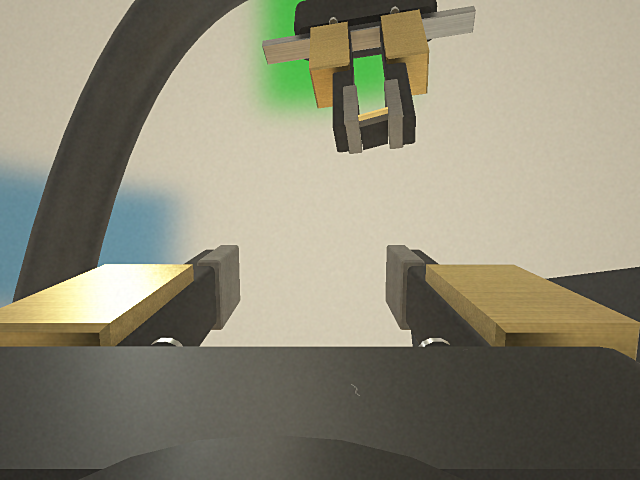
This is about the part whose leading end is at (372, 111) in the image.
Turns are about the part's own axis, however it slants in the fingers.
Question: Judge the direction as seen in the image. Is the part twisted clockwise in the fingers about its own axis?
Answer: no
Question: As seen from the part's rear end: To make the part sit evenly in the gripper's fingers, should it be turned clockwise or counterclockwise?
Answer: counterclockwise
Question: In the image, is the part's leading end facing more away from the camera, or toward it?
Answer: toward
